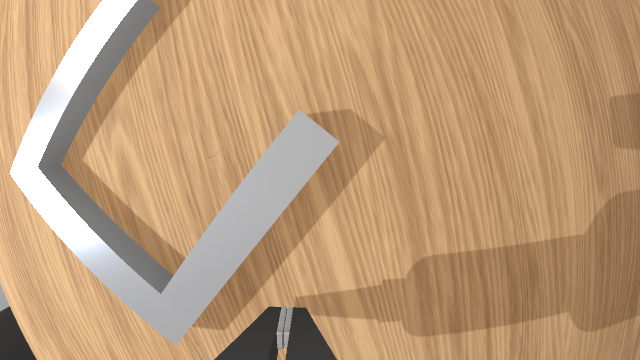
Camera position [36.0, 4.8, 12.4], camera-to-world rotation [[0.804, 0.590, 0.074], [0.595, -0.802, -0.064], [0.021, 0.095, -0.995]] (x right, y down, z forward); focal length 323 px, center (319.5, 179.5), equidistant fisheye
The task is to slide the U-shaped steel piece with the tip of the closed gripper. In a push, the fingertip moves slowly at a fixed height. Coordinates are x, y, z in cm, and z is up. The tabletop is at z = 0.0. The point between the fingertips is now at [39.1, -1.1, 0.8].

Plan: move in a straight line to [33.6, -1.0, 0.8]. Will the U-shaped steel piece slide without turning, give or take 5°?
Yes.

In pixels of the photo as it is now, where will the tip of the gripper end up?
[177, 232]
